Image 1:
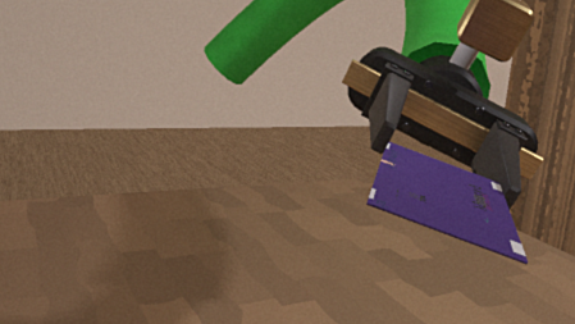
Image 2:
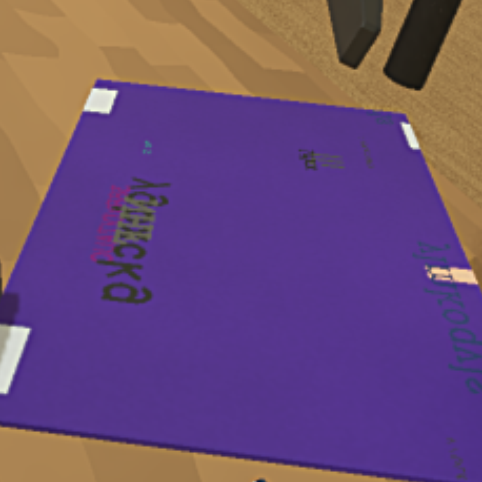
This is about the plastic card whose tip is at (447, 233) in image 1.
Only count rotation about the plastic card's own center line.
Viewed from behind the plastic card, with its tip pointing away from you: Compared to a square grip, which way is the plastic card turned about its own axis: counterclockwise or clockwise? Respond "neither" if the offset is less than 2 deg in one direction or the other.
clockwise
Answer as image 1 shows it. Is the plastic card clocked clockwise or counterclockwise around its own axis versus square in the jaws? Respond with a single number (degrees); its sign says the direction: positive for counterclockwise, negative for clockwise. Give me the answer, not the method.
6.7
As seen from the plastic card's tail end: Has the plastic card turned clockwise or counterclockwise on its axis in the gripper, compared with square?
clockwise
